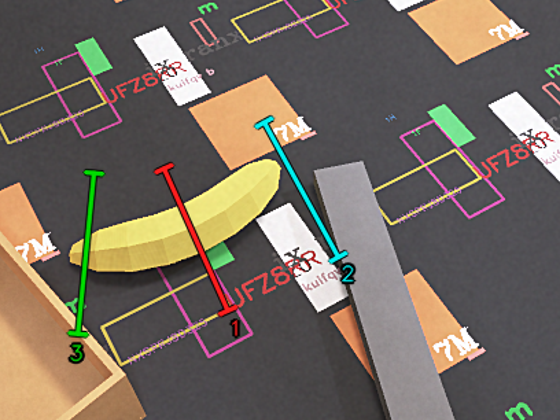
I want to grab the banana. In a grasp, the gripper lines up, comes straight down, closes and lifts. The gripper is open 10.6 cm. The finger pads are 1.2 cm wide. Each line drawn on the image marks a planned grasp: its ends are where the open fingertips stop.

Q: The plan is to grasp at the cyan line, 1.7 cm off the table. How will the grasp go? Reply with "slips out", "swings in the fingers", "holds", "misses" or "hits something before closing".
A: misses
